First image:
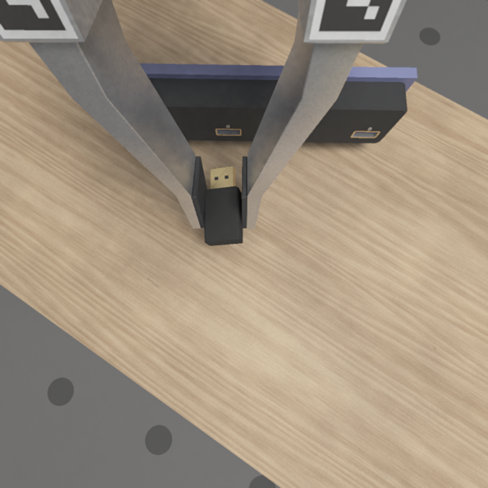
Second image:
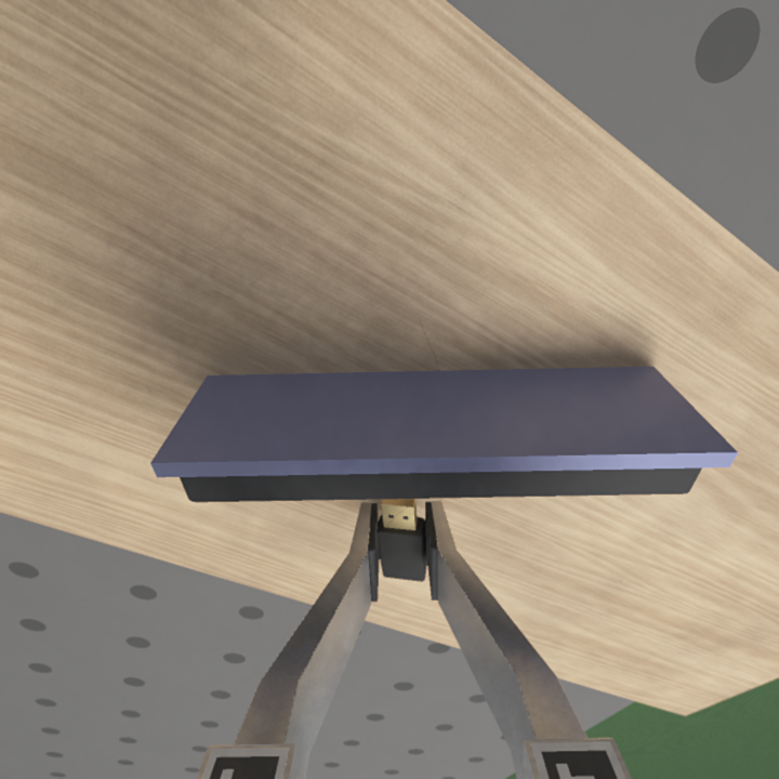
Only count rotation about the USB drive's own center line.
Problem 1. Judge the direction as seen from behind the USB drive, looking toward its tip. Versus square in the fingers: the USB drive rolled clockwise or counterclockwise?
Counterclockwise

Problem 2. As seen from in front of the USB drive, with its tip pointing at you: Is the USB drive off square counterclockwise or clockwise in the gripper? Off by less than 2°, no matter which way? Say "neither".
Clockwise

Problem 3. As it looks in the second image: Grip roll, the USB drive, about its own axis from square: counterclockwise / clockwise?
Clockwise

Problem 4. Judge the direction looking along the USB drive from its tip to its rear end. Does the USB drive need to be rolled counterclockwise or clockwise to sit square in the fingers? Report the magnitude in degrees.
Counterclockwise, 11°
